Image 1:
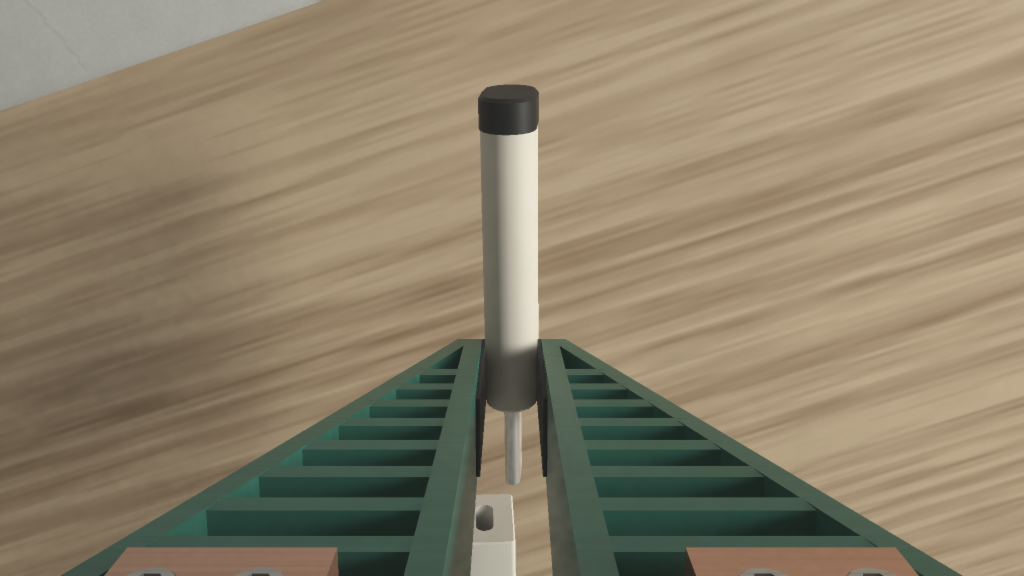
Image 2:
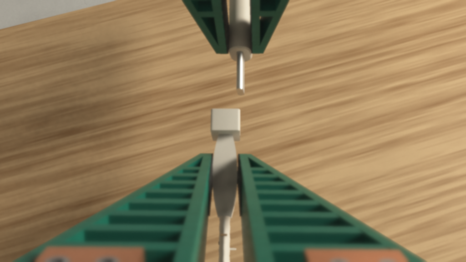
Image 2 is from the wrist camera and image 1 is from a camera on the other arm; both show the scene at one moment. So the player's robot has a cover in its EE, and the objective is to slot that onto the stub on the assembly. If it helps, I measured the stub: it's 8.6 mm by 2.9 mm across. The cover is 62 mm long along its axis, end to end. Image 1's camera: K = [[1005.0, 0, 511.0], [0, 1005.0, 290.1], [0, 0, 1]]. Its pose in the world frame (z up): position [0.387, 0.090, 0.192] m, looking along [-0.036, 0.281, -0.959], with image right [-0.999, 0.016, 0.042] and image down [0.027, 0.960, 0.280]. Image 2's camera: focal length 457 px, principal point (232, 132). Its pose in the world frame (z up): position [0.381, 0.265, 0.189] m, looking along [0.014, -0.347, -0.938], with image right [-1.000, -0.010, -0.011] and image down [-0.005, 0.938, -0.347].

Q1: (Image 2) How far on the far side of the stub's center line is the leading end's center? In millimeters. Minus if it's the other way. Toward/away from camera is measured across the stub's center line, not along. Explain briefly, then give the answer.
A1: Image 2: leading end at (226, 115), stub at (240, 92)
Image 1: leading end at (484, 517), stub at (513, 473)
Let g be the gap along the axis, d the offset away from image 2's camera, and s the offset to the right in image 2
s ≈ -6.0 mm
In image 2 it looks 9.8 mm out along the axis: 0.94 g + 0.35 d + 0.01 s = 9.8
In image 1 it looks 8.7 mm out along the axis: 0.85 g - 0.52 d - 0.03 s = 8.7
Solving: g = 10.3 mm, d = 0.5 mm
So: 0.5
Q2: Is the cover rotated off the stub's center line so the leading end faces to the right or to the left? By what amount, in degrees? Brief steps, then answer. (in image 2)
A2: Leading end at (226, 115)
50 mm back along its center line: (224, 236)
If it were straight, that would be at (224, 236)
The difference has a component of 0.0 px to the left
At about 2.54 px/mm, that's 0.0 / 2.54 = 0.0 mm
Its tail end leans asin(0.0 / 50) = 0° that way
So: 0°
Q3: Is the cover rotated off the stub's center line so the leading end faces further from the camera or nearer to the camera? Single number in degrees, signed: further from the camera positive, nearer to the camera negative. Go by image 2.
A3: 0
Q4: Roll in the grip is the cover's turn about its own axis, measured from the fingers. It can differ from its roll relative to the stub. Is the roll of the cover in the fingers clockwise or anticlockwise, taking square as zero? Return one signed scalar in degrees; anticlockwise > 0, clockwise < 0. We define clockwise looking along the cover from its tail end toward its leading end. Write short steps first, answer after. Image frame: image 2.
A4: Across its leading end, its midline runs from (212, 115) to (240, 115)
Square in the fingers, that would run from (212, 114) to (240, 115)
So it's rolled about 2° anticlockwise
So: 2
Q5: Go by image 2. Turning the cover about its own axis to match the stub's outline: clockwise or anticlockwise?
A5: anticlockwise
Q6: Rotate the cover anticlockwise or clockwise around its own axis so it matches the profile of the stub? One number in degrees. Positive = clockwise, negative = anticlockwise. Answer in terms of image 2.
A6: -6
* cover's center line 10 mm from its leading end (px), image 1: (485, 559)
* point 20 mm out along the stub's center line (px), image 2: (240, 137)
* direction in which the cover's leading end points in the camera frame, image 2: [0.01, -0.96, 0.27]
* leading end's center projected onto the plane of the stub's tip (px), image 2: (226, 92)
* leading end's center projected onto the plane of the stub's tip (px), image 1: (483, 473)
